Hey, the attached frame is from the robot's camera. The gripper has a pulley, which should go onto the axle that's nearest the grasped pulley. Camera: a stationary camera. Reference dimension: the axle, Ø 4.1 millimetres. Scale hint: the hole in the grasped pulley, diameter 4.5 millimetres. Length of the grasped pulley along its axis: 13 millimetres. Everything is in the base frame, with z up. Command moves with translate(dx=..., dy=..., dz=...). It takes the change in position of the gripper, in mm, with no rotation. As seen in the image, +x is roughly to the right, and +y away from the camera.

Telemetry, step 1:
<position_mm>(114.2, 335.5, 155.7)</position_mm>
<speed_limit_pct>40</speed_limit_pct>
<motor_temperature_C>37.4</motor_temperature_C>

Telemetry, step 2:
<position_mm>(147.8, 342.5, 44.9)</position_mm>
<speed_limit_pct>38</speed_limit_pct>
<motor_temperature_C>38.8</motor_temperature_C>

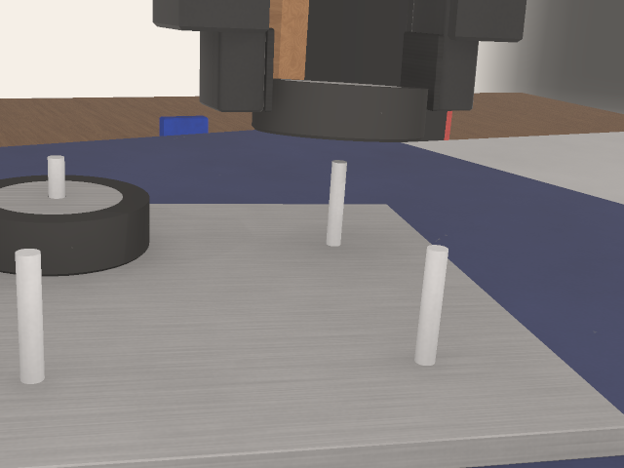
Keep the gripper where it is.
translate(dx=0.0, dy=0.0, dz=0.0)

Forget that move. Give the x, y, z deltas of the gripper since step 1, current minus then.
(33.6, 7.0, -110.8)

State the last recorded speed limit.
38%
